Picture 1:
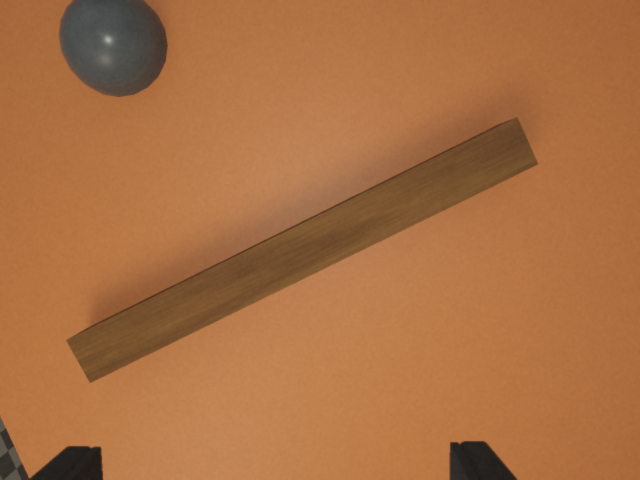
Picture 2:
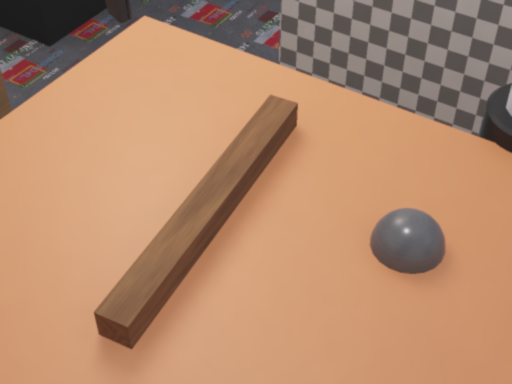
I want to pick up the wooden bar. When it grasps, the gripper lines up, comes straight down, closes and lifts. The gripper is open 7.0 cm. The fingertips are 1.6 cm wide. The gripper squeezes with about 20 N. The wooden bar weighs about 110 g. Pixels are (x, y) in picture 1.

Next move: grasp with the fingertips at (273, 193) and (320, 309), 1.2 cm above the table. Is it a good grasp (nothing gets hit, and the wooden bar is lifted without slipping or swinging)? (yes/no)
yes
